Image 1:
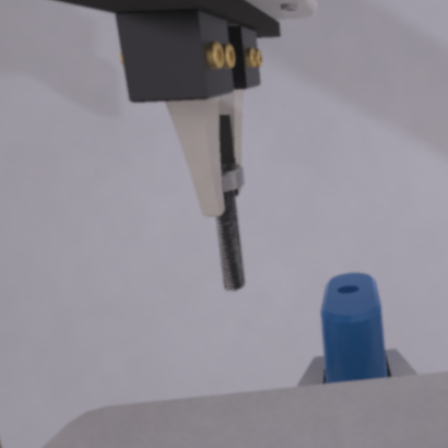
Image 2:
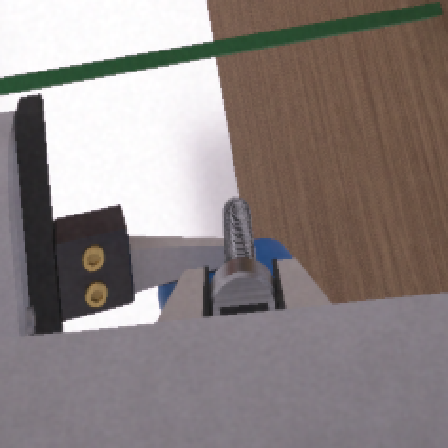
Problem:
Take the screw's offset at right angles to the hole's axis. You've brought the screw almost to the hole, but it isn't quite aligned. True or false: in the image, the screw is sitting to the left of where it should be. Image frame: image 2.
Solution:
True
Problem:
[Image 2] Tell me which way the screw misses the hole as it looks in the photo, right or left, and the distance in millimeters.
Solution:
Left, 9 millimeters
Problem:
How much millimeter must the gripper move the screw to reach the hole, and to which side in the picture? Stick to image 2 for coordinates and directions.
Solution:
9 mm to the right
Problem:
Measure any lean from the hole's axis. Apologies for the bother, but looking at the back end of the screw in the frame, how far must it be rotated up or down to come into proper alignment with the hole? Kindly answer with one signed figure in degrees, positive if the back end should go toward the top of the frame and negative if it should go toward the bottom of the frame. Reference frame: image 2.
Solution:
+3°
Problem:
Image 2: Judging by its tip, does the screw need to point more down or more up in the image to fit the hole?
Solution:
down
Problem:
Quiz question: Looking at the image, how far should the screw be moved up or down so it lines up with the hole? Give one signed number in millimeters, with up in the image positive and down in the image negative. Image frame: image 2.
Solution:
-31 mm
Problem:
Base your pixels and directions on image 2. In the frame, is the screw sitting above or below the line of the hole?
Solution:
Above
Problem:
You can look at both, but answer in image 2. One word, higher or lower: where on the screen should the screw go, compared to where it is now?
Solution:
lower
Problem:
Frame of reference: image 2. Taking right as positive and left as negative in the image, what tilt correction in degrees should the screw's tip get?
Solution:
-14°
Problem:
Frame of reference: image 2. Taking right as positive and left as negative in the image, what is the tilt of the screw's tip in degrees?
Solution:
14°
